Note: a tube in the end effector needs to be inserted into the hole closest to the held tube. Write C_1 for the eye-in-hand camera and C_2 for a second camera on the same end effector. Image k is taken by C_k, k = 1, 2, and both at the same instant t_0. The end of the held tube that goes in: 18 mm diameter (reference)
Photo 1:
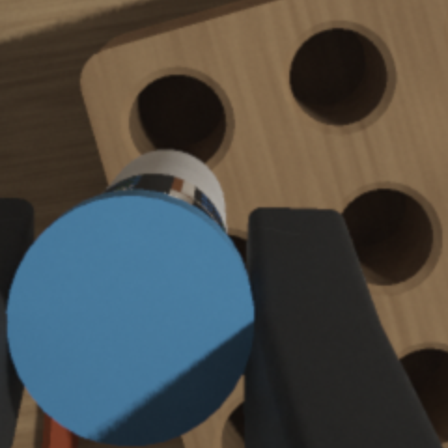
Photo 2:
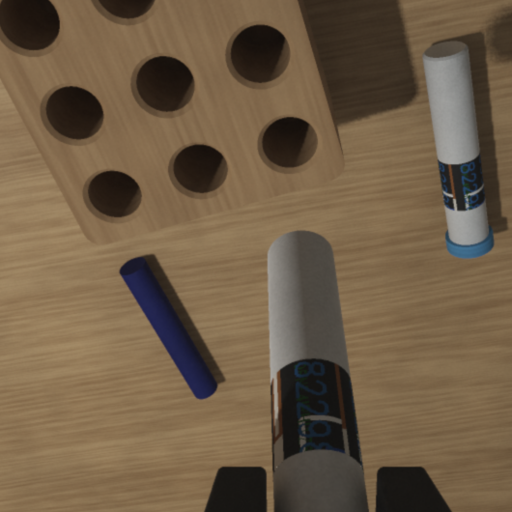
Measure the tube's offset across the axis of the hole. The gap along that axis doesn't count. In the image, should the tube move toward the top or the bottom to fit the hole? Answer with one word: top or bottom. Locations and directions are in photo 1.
top

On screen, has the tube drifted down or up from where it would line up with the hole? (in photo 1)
Down

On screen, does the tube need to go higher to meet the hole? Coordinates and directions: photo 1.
Yes

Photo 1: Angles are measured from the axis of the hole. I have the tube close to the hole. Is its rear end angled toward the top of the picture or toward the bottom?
Top

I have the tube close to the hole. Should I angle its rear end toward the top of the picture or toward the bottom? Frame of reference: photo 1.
Bottom

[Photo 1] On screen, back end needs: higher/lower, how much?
Lower, 4°
